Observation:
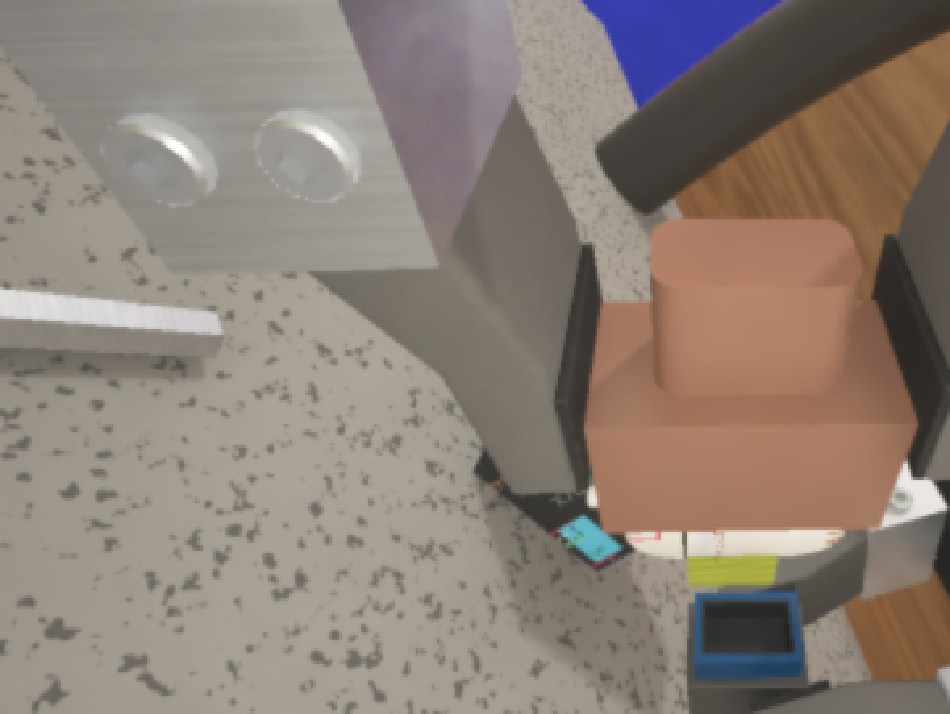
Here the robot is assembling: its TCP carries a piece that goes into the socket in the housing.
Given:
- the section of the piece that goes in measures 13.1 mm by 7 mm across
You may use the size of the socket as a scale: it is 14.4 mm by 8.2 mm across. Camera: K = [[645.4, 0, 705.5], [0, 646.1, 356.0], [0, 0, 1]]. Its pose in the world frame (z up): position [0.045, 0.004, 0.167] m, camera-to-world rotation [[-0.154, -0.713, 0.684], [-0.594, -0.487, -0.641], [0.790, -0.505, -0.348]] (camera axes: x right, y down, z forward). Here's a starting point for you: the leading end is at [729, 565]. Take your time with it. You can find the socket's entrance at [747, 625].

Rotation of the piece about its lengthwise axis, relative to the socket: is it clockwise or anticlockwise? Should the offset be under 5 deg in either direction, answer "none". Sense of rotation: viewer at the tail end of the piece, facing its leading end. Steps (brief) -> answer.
Across its leading end, its midline runs from [689, 566] to [768, 564]
Matched to the socket, that would run from [689, 565] to [768, 565]
So it's rolled about 1° anticlockwise
So: none

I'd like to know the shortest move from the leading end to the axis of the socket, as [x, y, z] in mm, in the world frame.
[-3.7, -1.5, 2.2]

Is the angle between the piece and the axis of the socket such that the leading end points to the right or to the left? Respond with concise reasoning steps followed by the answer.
Leading end at [729, 565]
50 mm back along its center line: [747, 326]
If it were straight, that would be at [734, 333]
The difference has a component of 13.4 px to the right
At about 9.68 px/mm, that's 13.4 / 9.68 = 1.4 mm
Its tail end leans asin(1.4 / 50) = 2° that way, so its leading end points to the left
So: Left

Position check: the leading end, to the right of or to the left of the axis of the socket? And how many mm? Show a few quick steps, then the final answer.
Leading end at [729, 565], socket at [747, 625]
Gap along the axis ≈ 15.4 mm
Pushed straight in, it lands at [728, 607]
Its miss has a component of 19.8 px to the left
Scale that way ≈ 5.8 px/mm
Offset = 19.8 / 5.8 = 3.4 mm
So: 3.4 mm left

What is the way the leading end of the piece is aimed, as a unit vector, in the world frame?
[-0.04, -0.79, -0.62]

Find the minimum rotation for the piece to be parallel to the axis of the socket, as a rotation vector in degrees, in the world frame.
[-2, -1, 1]

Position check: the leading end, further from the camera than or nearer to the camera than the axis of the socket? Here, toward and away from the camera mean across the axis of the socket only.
Further

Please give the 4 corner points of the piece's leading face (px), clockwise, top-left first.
[689, 547], [766, 545], [770, 584], [689, 586]

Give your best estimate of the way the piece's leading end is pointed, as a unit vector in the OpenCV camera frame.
[-0.01, 0.72, 0.69]

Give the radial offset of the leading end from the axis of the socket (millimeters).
4.5
